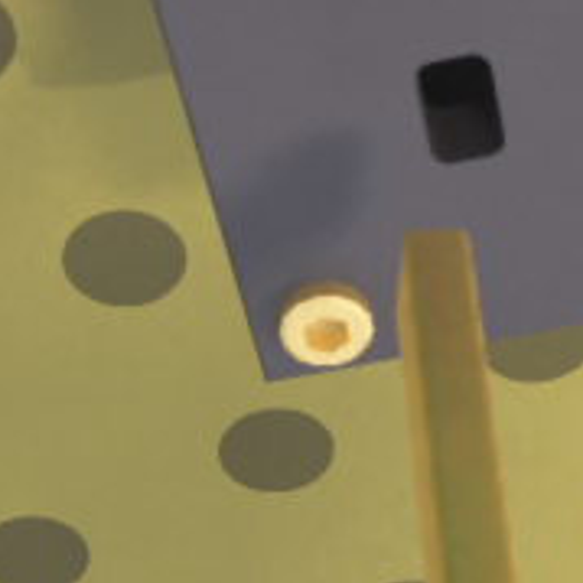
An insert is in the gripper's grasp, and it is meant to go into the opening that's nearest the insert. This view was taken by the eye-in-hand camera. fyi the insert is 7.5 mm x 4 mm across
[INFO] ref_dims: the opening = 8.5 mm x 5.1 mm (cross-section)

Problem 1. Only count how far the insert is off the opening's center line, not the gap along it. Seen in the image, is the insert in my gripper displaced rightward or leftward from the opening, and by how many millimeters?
Leftward, 3.2 mm

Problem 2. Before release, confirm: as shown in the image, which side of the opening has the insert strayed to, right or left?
Left

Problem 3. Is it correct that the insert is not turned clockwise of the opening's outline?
No

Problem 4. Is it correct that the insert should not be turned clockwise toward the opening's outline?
Yes

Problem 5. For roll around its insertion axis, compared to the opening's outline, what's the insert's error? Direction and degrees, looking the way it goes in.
Clockwise 14.4°
